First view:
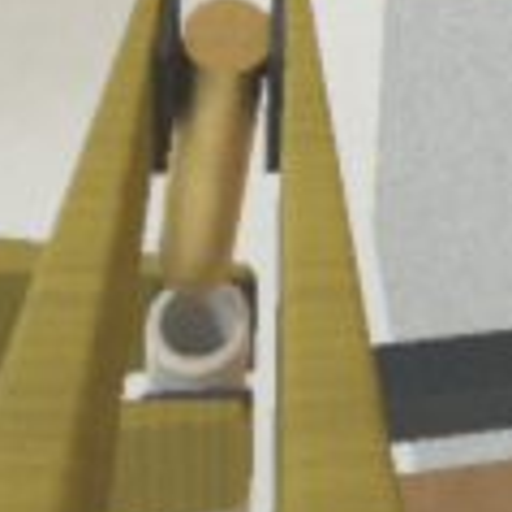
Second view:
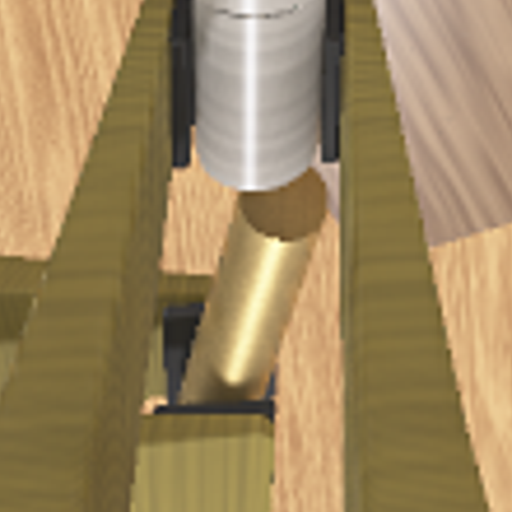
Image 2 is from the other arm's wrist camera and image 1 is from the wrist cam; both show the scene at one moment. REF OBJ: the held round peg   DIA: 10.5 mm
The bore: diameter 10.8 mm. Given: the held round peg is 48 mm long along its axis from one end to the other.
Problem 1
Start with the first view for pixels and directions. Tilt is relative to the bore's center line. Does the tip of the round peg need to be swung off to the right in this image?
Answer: Yes.
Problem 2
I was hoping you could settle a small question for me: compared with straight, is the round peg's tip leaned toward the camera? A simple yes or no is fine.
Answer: No
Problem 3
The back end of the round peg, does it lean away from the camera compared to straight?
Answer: No
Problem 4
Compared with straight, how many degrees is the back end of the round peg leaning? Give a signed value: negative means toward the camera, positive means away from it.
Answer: -11°
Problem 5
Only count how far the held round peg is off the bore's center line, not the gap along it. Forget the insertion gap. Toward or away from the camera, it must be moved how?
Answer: Toward the camera
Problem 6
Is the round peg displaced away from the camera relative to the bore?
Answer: Yes
